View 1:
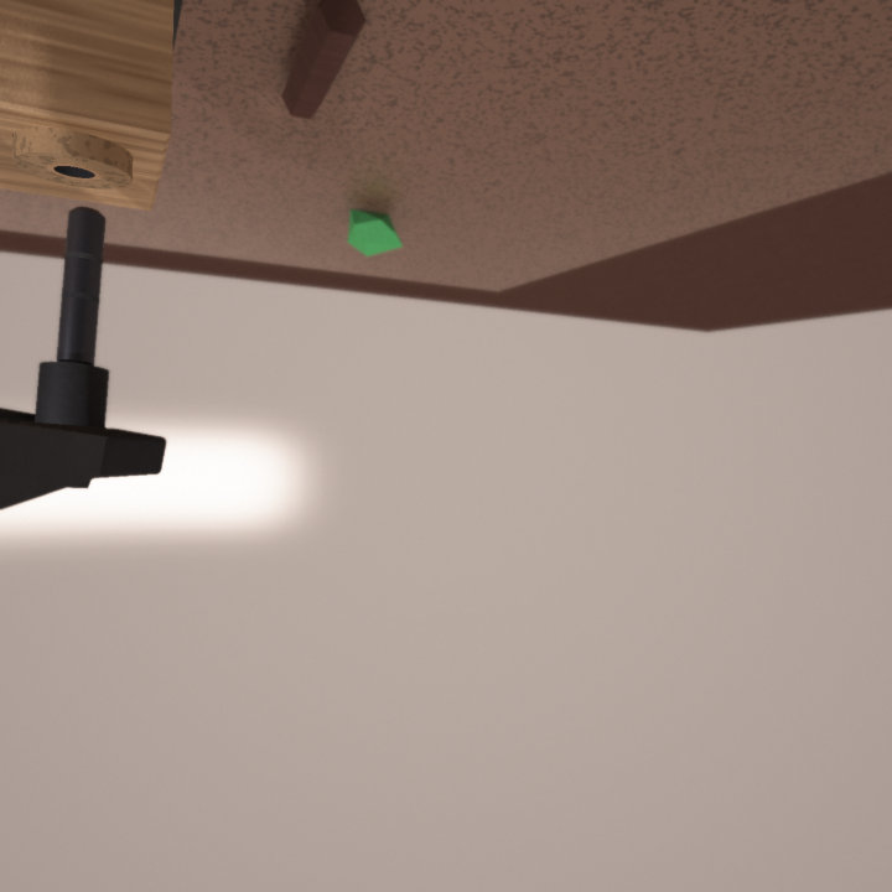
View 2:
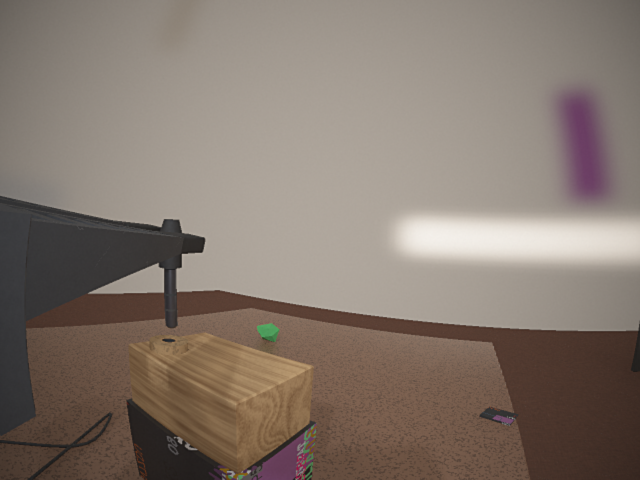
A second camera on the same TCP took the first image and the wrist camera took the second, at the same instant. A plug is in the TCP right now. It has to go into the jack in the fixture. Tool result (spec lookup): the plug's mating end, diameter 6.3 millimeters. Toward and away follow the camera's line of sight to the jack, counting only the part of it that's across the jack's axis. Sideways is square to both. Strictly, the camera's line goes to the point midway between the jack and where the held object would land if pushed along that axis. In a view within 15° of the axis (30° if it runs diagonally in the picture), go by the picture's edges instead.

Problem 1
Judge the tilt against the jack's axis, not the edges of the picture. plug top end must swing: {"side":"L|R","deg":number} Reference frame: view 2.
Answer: {"side":"R","deg":3}
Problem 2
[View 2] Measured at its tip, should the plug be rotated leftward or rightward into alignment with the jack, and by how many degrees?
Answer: Leftward, 3°
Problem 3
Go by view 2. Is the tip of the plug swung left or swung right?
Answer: It's swung right.
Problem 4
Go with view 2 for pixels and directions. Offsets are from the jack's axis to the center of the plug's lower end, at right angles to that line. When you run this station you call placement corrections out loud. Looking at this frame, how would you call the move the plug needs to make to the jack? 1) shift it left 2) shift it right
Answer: 1
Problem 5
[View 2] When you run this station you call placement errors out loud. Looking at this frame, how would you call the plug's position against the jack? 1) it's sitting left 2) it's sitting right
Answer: 2
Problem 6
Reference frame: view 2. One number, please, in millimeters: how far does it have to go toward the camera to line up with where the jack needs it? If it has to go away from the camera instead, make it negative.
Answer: +4 mm
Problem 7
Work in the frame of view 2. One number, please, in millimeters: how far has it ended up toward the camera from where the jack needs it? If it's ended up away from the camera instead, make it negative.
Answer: -4 mm
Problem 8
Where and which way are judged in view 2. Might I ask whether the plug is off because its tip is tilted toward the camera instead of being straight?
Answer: No
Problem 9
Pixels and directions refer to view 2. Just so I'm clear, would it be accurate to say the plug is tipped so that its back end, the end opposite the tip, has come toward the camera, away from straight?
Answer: Yes
